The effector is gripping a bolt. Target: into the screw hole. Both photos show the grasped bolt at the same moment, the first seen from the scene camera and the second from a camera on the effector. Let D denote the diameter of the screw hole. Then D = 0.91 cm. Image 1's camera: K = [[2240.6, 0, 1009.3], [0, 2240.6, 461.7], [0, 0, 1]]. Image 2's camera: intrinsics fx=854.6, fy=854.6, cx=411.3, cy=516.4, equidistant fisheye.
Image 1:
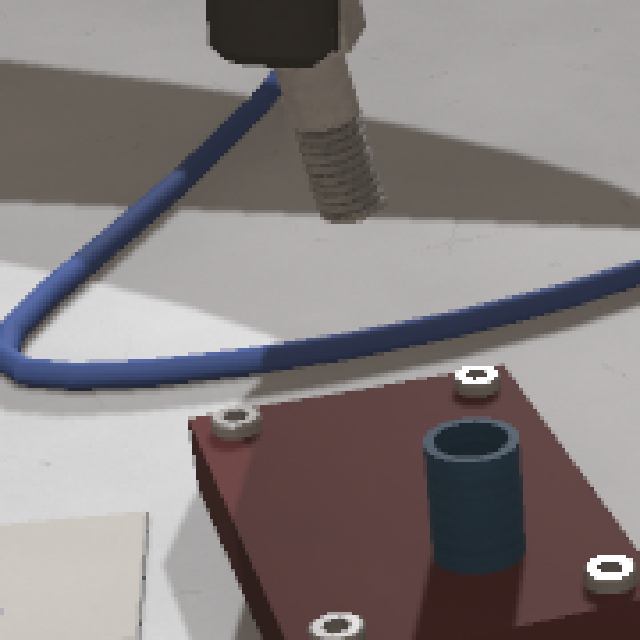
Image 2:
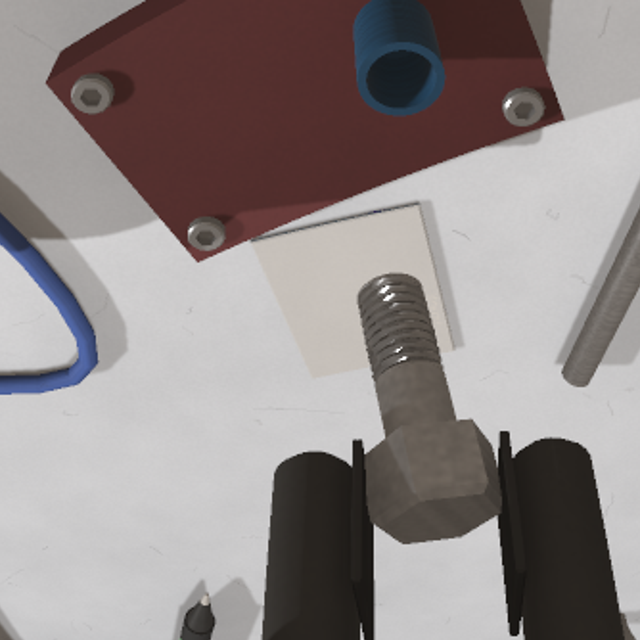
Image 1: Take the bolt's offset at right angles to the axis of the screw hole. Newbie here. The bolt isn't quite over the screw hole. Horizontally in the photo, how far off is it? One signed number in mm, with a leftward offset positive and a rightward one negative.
+11 mm
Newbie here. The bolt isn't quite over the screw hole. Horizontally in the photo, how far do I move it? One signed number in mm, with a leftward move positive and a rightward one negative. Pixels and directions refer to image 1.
-11 mm
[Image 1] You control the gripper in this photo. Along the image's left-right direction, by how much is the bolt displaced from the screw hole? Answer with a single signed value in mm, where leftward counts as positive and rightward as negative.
+11 mm
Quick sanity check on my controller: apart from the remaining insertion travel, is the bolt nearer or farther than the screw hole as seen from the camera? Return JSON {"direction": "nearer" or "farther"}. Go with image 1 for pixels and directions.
{"direction": "farther"}
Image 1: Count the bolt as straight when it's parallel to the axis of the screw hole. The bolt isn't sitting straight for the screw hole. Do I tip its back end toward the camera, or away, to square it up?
Away
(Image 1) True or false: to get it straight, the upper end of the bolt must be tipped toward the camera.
False
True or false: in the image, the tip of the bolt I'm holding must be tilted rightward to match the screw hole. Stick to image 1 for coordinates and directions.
False
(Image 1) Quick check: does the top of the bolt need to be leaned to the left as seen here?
No.
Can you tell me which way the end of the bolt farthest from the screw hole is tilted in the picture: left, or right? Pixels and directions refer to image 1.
Left
